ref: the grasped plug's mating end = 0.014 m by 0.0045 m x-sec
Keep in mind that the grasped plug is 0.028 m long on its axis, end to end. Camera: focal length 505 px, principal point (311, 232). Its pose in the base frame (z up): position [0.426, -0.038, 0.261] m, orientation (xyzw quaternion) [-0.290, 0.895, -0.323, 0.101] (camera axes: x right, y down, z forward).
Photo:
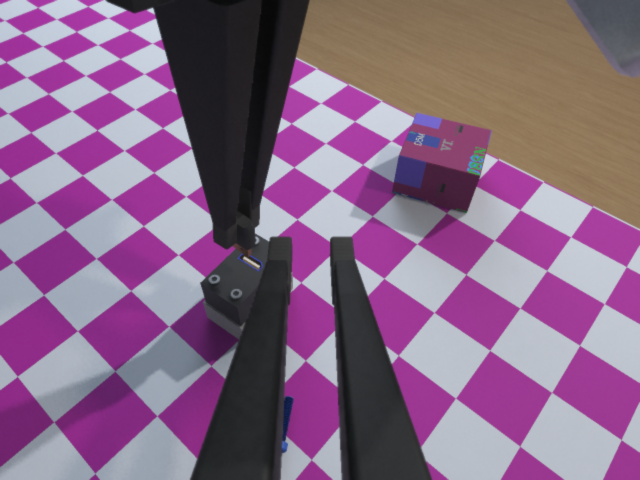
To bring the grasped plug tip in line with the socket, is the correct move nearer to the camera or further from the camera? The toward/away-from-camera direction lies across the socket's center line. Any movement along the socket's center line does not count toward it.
Further

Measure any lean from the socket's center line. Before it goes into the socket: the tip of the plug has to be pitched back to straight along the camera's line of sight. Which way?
Toward the lens

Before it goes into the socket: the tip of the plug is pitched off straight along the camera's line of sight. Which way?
Away from the lens

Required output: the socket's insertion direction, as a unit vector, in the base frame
[0.00, 0.00, -1.00]

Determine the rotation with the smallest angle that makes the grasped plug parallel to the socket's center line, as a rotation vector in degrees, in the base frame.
[4, 7, 0]

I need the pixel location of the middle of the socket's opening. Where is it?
(251, 261)

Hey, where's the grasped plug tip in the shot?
(240, 247)

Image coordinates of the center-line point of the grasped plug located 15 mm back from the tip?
(239, 231)

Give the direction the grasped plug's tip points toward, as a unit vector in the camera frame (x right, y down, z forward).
[-0.07, 0.54, 0.84]

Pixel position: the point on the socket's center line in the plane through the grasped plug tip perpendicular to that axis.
(248, 240)

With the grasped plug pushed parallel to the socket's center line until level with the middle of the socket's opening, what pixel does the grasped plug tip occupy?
(244, 268)
